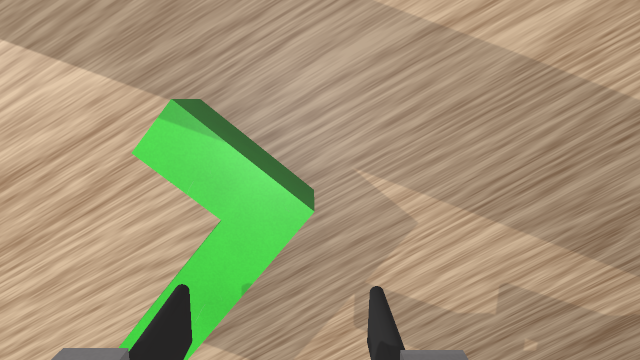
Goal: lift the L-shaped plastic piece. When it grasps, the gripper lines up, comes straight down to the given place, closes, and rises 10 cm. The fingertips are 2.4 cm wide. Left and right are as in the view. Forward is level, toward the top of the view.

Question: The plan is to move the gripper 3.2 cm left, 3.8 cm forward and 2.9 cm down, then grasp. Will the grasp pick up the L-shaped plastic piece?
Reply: No

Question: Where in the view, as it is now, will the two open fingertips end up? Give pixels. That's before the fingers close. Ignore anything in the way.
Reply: (127, 187) and (280, 190)

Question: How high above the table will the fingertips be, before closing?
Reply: 1.9 cm
